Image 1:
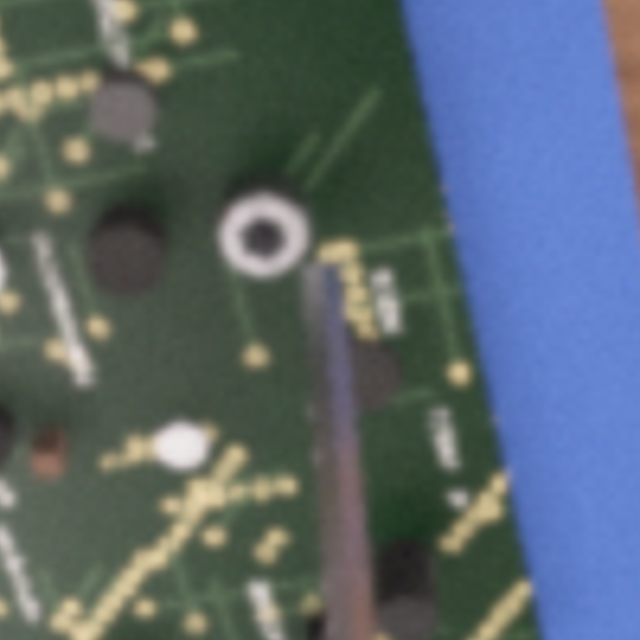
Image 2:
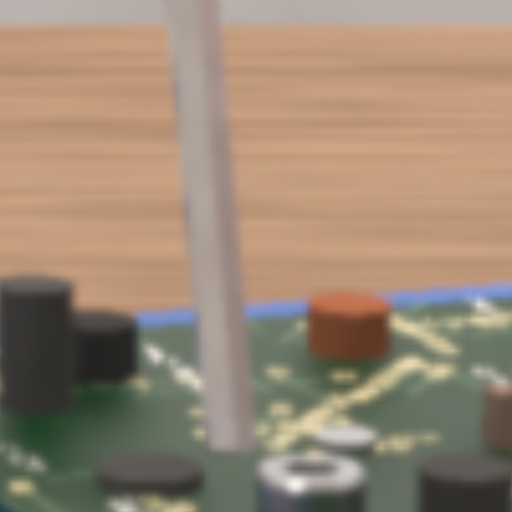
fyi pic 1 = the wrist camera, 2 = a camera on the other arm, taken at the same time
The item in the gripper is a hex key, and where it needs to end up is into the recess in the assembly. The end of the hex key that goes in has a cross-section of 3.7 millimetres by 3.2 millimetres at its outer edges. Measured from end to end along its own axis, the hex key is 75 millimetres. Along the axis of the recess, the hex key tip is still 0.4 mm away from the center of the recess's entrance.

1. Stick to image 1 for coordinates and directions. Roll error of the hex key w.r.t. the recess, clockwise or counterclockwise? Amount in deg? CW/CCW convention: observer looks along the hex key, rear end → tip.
Can't tell exactly from this view: somewhere between 28° clockwise and 10° counterclockwise. A closer look or another angle would help.
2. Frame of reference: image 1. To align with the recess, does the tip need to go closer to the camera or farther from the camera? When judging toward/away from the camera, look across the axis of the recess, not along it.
closer
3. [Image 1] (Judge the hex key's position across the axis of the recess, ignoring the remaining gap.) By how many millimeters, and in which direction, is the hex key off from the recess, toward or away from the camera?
2.8 mm away from the camera
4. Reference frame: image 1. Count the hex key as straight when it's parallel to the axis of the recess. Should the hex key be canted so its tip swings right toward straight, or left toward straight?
Right
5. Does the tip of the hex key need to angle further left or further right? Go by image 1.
Further right
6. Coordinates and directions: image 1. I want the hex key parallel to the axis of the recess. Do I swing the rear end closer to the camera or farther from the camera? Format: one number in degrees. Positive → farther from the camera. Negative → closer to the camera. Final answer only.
-10
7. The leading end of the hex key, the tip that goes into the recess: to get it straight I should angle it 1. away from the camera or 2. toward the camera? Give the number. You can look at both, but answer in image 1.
1
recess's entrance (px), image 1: (263,238)
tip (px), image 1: (321,273)
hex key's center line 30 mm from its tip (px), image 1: (343,543)
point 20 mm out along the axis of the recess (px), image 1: (255,369)
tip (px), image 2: (231,451)
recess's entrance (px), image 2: (311,468)
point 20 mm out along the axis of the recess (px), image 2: (313,165)
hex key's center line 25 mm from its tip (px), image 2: (197,64)
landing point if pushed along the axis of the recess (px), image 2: (231,458)
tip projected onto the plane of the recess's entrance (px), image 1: (321,270)
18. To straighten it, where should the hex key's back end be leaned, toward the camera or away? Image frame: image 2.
It should be leaned toward the camera.
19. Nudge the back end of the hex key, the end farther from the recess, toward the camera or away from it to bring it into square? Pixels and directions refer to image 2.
Toward the camera
